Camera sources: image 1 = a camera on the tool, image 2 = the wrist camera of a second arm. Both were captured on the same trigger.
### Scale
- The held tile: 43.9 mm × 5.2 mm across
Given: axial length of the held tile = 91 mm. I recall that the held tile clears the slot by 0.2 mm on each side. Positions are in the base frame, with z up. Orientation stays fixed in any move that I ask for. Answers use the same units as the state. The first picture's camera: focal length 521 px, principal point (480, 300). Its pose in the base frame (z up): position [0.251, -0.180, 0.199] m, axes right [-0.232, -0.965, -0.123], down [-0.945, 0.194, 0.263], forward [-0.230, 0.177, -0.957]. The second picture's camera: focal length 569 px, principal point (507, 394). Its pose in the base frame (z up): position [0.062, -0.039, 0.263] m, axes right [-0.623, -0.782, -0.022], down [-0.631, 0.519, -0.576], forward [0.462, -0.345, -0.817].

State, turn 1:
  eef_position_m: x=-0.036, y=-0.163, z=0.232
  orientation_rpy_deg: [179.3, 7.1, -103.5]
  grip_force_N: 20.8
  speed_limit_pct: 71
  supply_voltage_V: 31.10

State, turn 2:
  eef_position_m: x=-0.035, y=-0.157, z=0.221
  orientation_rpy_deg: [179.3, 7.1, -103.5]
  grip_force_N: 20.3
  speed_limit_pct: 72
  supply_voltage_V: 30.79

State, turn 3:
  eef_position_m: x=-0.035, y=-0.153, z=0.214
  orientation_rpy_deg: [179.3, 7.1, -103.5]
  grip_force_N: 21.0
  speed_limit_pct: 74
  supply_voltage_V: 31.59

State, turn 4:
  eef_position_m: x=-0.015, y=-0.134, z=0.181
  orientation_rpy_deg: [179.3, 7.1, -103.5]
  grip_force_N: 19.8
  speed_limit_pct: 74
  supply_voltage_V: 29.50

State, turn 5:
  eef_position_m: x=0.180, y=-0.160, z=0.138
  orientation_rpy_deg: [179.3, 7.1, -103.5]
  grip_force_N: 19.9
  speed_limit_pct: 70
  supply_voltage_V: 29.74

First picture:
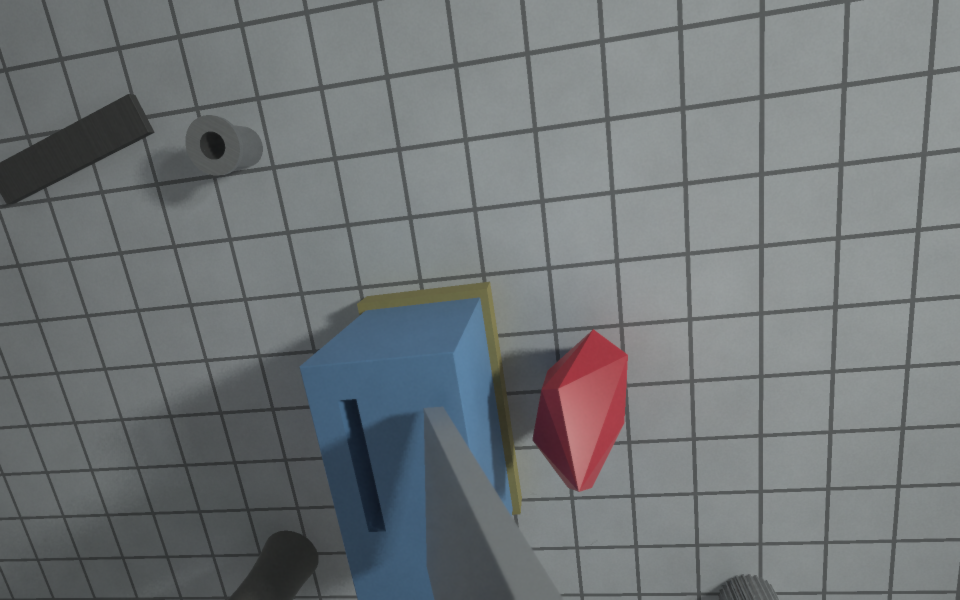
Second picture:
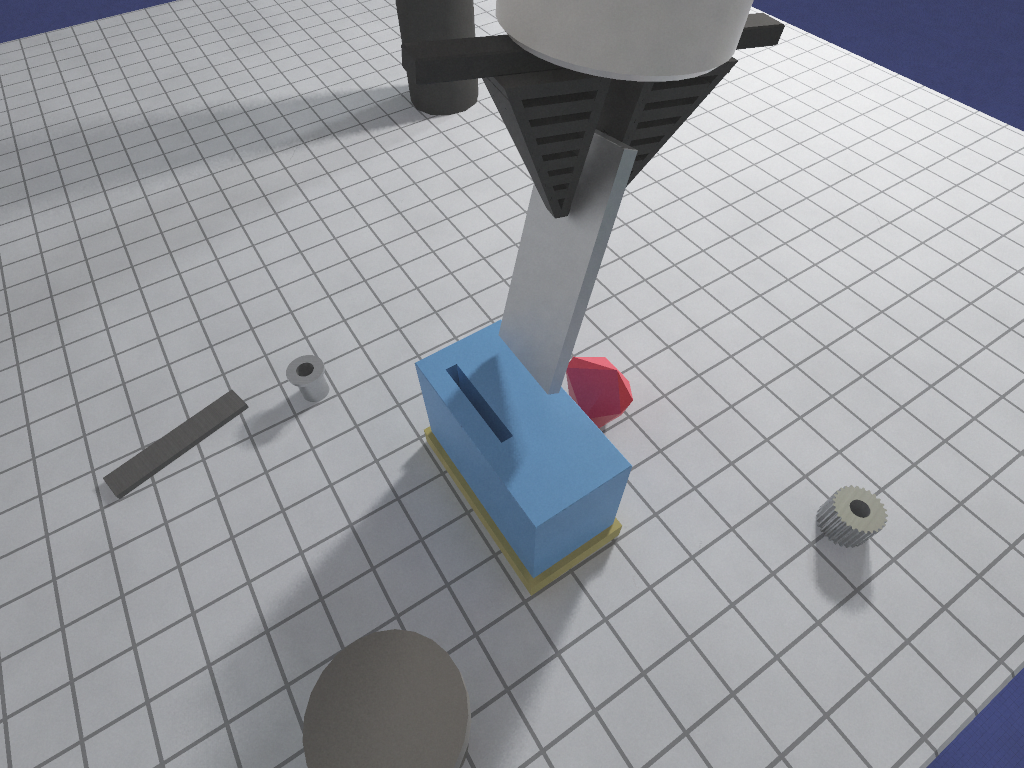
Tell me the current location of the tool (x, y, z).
x=0.180, y=-0.160, z=0.138
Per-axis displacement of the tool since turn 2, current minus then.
x=0.215, y=-0.003, z=-0.083
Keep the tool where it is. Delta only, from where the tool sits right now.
x=0.000, y=0.000, z=0.000
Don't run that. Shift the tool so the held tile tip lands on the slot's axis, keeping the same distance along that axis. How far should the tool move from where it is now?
x=0.003, y=0.024, z=0.000
